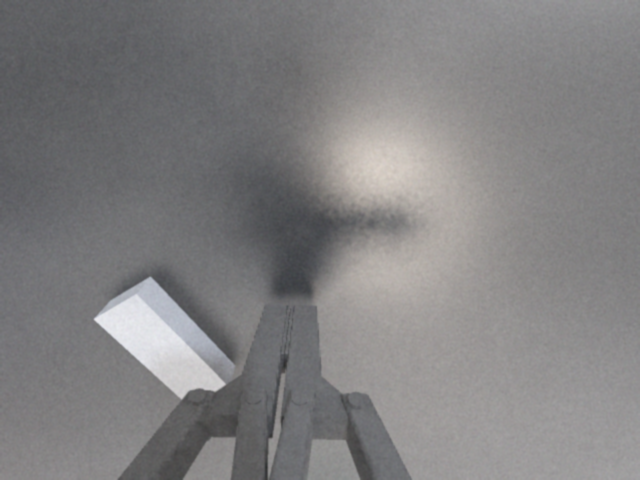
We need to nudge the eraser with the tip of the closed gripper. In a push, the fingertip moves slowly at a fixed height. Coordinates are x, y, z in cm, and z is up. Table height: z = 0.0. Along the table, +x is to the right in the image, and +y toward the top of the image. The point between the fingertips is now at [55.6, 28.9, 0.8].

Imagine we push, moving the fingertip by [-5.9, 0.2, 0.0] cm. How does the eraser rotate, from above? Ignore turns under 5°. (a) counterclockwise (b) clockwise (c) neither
a
